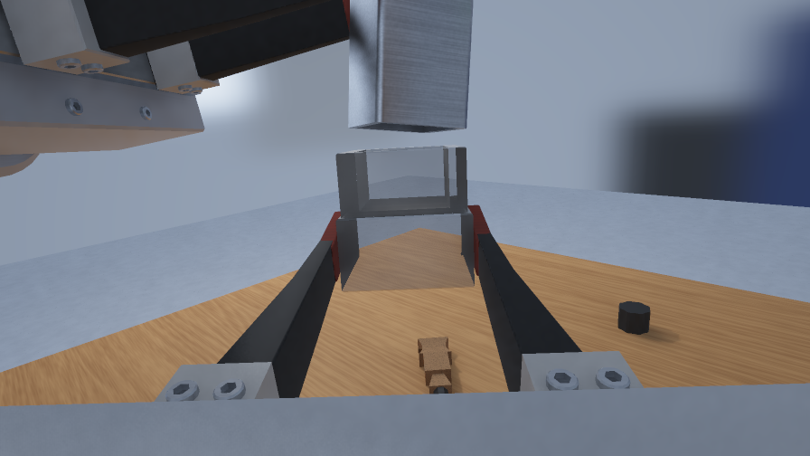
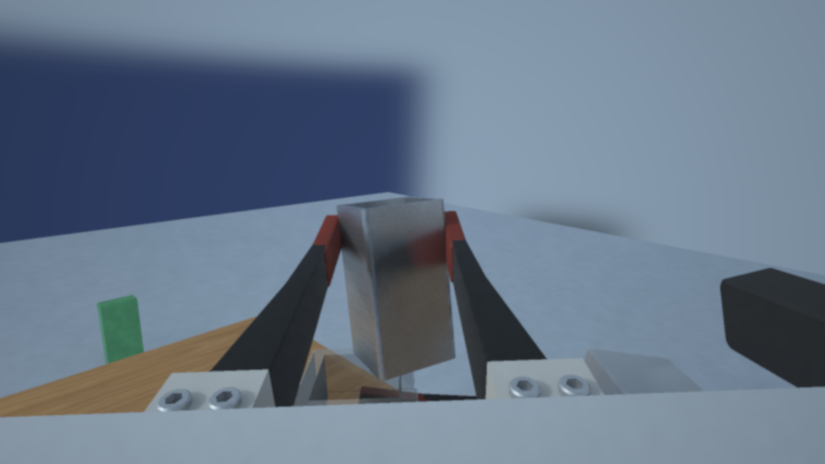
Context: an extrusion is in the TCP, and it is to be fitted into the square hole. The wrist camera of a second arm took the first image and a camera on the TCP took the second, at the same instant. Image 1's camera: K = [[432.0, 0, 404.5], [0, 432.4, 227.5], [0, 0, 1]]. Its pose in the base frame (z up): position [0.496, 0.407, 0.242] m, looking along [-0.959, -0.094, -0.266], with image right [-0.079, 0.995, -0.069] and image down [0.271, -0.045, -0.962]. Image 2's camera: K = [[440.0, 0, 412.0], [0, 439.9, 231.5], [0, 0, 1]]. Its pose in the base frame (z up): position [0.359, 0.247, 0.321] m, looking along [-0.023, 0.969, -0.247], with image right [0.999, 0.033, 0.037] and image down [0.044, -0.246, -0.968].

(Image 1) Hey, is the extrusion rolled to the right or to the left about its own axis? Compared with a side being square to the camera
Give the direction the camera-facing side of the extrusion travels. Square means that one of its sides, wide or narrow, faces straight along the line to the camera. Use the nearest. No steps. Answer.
right

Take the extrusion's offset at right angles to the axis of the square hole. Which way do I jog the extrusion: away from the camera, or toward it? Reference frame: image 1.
away

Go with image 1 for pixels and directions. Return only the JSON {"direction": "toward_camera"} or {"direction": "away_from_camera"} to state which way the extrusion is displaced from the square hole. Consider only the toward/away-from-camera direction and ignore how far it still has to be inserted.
{"direction": "toward_camera"}

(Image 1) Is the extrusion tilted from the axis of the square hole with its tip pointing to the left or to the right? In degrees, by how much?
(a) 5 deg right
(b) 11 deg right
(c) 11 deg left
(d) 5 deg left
d

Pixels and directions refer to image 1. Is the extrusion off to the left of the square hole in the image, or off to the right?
It's off to the right.

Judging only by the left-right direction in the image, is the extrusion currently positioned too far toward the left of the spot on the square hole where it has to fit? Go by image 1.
No

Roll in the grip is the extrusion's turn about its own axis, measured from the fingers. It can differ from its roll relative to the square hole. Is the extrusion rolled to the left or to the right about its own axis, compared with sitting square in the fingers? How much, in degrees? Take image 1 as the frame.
right, 26 deg

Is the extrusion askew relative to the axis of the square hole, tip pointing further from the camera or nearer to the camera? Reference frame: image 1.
nearer

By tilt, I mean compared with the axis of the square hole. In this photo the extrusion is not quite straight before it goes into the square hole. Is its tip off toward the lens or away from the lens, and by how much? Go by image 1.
Toward the lens, 3°

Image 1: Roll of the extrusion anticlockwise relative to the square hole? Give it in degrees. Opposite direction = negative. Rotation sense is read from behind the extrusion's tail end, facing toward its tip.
+26
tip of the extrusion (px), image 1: x=404, y=128
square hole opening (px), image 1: x=402, y=148
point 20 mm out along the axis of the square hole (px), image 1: x=399, y=91
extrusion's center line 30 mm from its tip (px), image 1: x=407, y=30
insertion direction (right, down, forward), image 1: [0.05, 0.98, 0.20]
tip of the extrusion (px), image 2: x=402, y=354
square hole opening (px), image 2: x=358, y=374
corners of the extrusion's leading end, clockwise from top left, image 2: x=351, y=351, x=419, y=332, x=458, y=357, x=380, y=381
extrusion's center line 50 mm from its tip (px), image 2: x=389, y=222
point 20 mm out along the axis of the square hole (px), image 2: x=355, y=325
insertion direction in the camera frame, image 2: [0.03, 0.97, 0.23]
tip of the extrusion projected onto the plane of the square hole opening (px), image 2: x=403, y=370
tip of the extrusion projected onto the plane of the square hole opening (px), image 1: x=405, y=149
